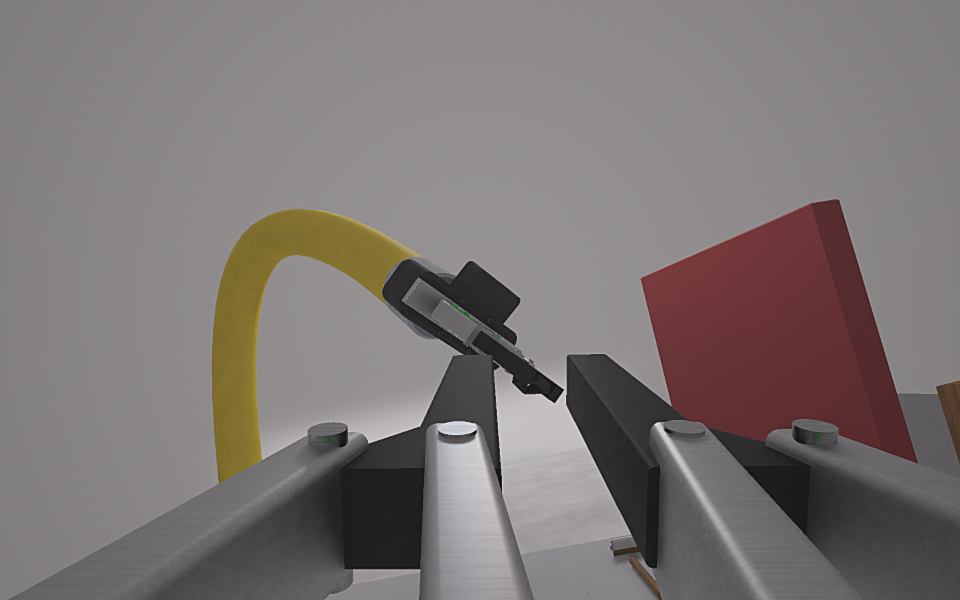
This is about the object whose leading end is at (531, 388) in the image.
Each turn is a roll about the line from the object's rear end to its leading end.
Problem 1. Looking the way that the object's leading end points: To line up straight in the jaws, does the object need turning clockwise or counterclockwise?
clockwise
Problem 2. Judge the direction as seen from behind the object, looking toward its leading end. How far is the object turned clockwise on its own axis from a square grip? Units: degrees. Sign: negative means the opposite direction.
-12
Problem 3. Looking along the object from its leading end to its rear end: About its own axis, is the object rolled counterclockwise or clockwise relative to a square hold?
clockwise
